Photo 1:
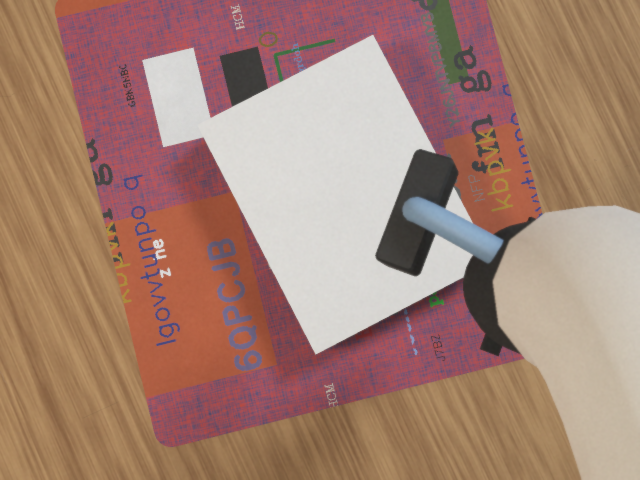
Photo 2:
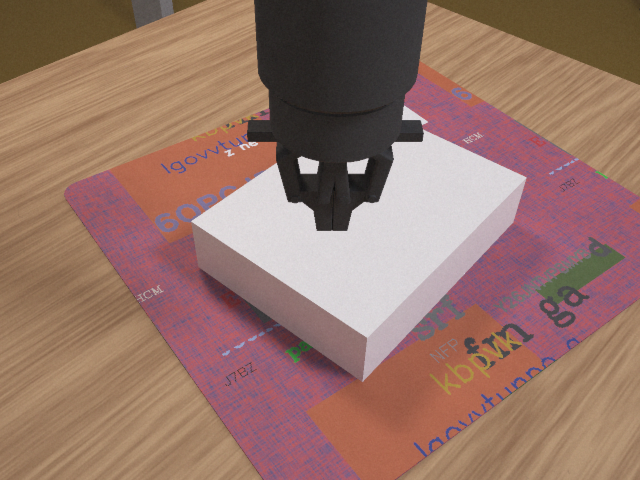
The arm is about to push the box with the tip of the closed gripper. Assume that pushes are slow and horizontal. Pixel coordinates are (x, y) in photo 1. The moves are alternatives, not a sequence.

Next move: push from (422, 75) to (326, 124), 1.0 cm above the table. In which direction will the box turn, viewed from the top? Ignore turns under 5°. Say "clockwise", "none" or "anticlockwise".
anticlockwise

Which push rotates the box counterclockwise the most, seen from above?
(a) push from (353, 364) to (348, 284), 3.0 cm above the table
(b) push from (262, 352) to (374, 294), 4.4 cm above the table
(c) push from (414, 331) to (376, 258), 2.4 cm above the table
(b)

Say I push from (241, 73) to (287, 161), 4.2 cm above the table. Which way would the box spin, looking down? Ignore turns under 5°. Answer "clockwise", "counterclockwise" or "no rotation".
counterclockwise

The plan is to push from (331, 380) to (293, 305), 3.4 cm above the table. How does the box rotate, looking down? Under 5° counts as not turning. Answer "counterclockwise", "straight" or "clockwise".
clockwise

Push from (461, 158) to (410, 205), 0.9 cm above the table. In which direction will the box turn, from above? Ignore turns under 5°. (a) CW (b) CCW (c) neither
a

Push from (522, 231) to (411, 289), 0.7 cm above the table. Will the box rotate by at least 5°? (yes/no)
yes
